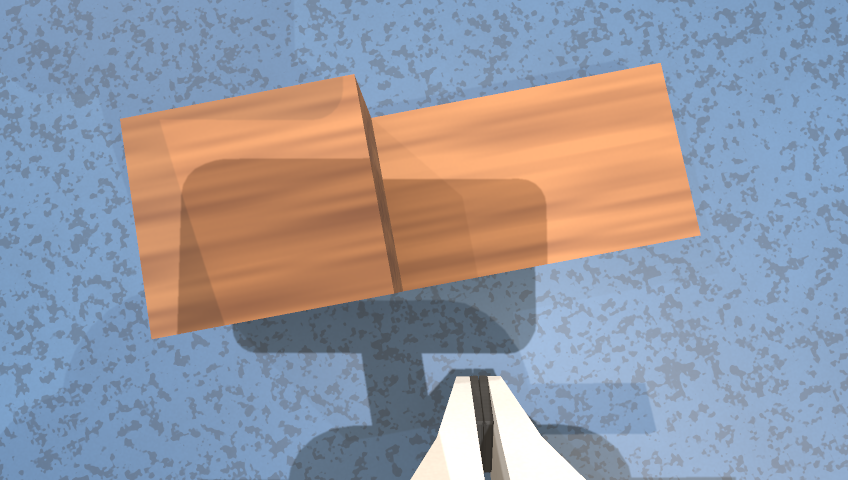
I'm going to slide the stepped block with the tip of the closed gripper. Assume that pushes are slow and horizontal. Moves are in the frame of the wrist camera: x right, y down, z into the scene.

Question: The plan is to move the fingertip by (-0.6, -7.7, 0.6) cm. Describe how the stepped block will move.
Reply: It slides, and turns counterclockwise by about 50° (seen from above).

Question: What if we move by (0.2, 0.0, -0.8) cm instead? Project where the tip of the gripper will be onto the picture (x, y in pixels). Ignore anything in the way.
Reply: (491, 408)
